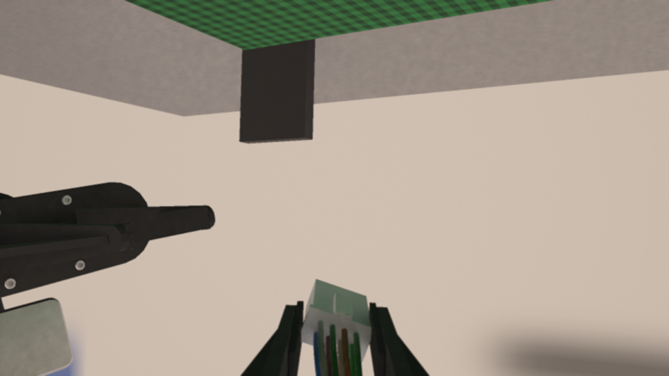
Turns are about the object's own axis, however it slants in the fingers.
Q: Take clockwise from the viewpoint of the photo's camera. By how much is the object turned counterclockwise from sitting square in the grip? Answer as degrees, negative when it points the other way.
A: -18
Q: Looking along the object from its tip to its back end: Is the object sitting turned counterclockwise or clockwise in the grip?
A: counterclockwise
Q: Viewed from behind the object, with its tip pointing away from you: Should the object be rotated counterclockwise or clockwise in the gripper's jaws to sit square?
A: counterclockwise
